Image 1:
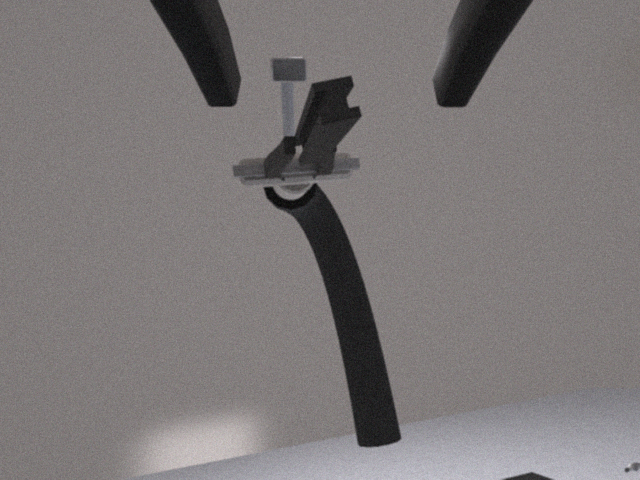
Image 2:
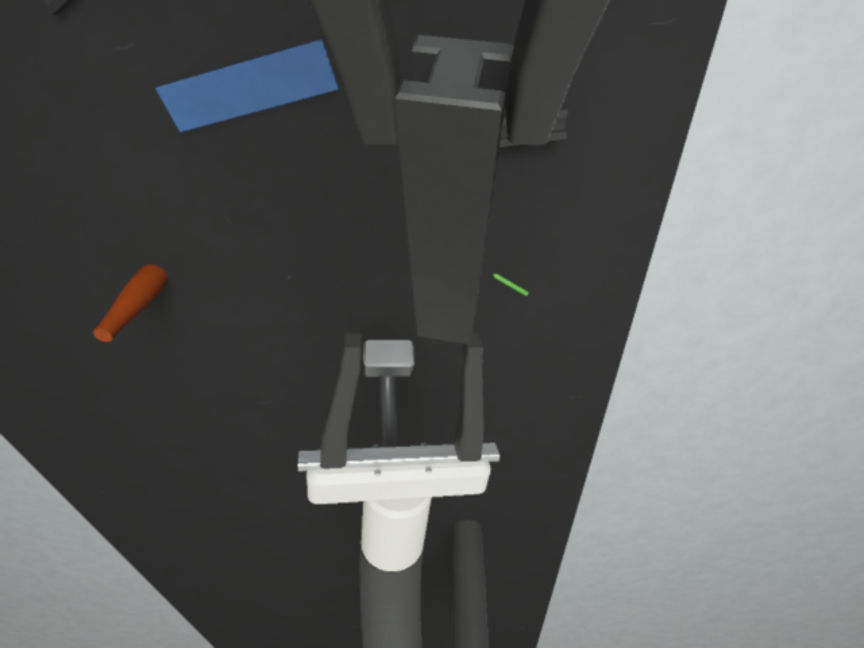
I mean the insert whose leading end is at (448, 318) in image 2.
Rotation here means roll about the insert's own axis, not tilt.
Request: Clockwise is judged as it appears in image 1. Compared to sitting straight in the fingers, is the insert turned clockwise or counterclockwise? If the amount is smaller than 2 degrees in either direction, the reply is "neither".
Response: counterclockwise
